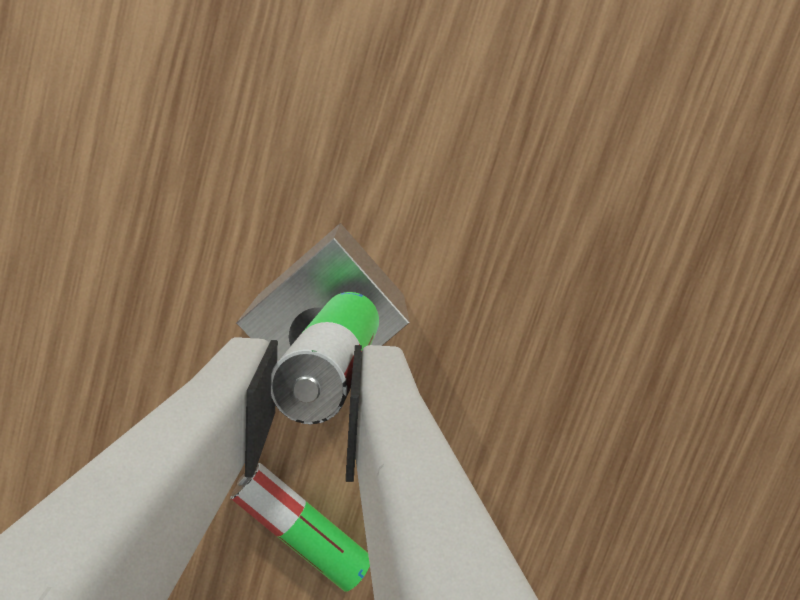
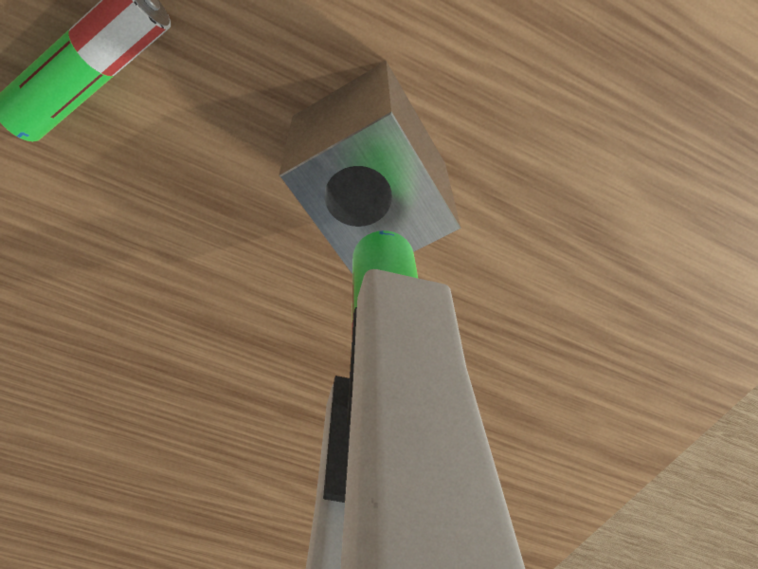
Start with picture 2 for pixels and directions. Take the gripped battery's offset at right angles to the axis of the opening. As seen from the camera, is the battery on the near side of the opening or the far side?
far
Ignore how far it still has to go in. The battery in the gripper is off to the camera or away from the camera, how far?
Away from the camera, 10 mm.
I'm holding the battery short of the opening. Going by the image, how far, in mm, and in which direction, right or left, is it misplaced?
6 mm, right
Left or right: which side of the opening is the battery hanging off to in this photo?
right
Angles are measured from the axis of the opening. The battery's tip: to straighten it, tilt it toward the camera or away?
Toward, by 7°.
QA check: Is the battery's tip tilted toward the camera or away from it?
The tip is tilted 7° away from the camera.
